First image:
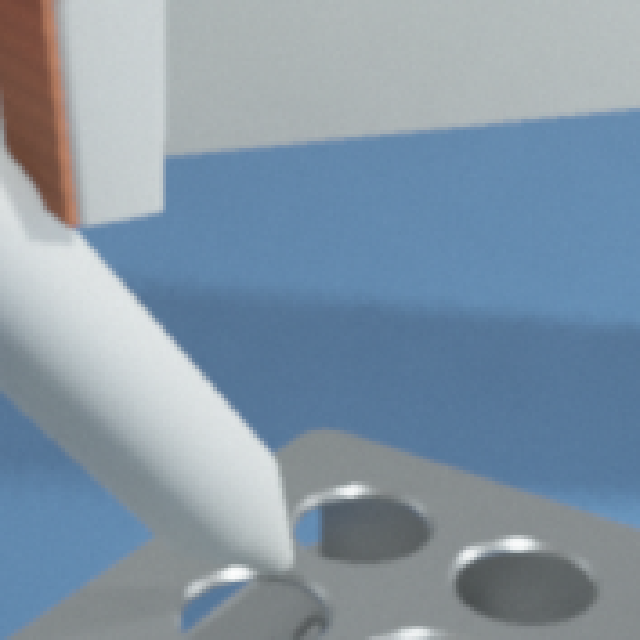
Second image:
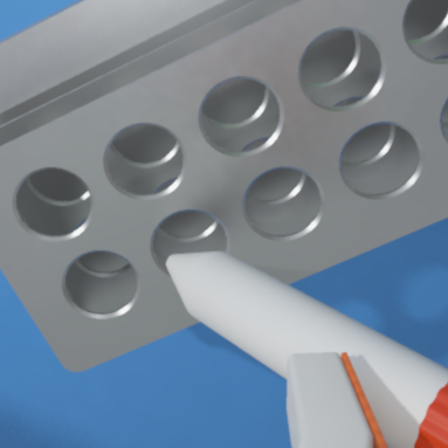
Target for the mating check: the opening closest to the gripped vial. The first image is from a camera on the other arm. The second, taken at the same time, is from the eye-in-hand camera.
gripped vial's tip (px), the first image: [278, 561]
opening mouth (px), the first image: [254, 611]
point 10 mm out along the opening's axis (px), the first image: [251, 548]
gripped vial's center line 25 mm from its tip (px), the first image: [176, 455]
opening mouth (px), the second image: [190, 245]
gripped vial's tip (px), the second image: [172, 262]
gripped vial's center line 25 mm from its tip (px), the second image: [238, 301]
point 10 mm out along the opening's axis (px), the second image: [193, 265]
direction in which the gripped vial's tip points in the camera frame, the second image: [-0.56, -0.19, 0.81]
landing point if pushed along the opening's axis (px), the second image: [172, 251]
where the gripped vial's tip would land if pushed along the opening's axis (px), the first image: [279, 594]
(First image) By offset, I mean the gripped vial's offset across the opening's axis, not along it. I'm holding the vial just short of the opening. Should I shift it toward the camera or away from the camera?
I should shift it toward the camera.
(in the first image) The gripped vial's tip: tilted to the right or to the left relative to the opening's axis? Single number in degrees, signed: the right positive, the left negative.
28.3
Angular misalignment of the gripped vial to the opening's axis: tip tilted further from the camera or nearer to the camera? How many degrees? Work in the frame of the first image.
21.3 deg further
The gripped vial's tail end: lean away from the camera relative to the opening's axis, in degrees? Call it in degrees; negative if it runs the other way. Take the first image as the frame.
-21.3
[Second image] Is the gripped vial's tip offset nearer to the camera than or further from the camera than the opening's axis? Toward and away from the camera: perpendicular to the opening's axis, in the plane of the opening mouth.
further
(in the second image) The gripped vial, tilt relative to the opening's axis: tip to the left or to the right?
left
